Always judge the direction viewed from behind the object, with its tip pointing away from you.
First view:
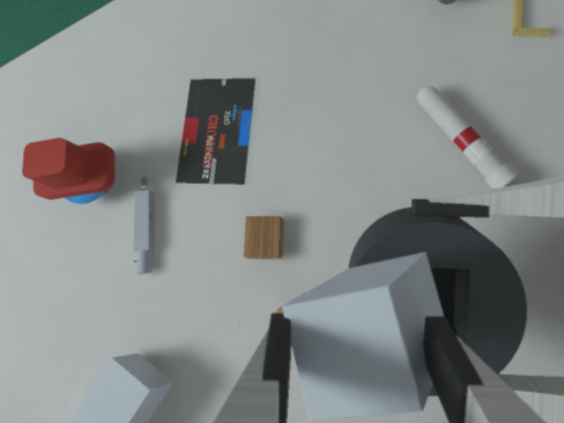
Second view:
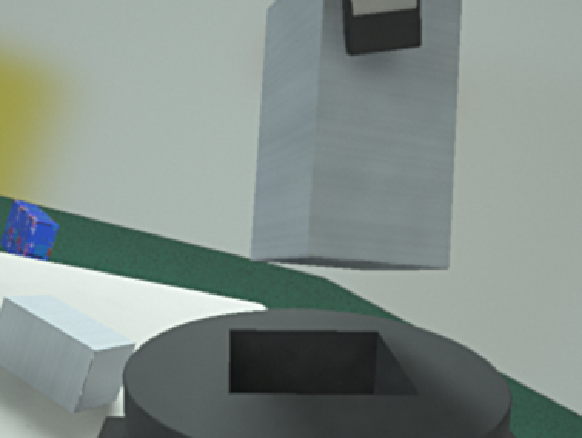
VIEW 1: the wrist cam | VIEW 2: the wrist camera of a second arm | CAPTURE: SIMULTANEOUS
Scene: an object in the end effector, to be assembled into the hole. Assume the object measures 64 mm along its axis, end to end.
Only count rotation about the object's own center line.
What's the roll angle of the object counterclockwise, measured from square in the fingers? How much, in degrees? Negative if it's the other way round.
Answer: 17
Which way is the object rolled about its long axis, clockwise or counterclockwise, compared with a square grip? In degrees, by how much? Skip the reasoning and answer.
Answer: counterclockwise, 17°
